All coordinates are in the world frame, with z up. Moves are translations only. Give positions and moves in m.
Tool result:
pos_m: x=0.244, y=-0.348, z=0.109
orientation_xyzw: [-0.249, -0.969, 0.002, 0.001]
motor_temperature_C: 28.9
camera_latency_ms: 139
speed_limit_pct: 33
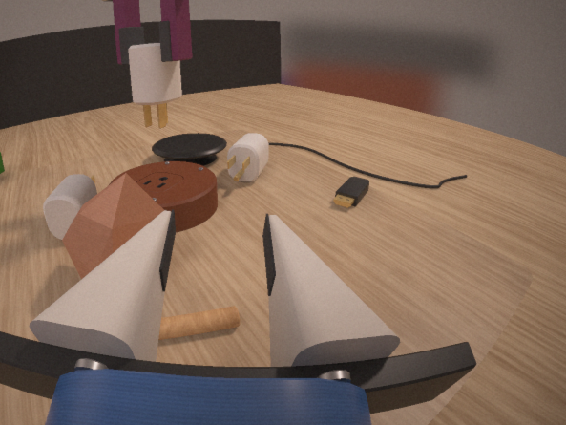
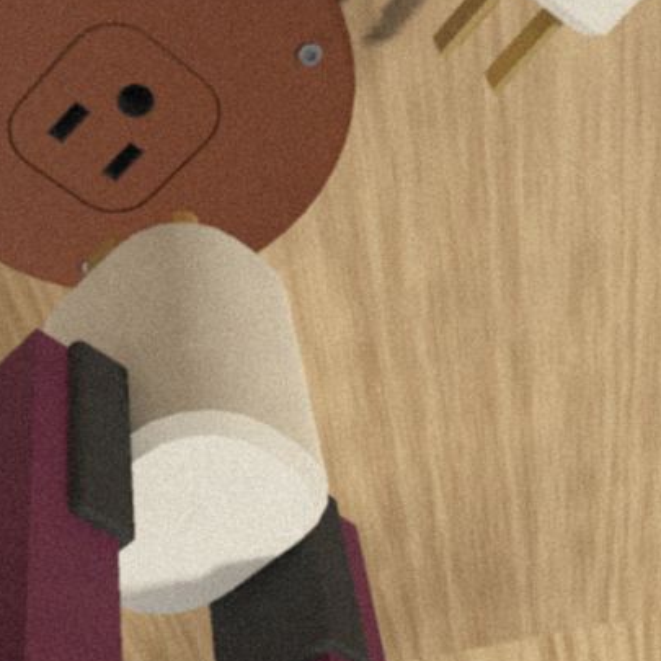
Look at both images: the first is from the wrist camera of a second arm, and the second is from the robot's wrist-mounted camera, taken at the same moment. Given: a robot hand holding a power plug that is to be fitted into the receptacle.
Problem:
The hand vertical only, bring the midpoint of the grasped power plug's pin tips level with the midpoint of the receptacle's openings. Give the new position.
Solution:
x=0.244, y=-0.348, z=0.067
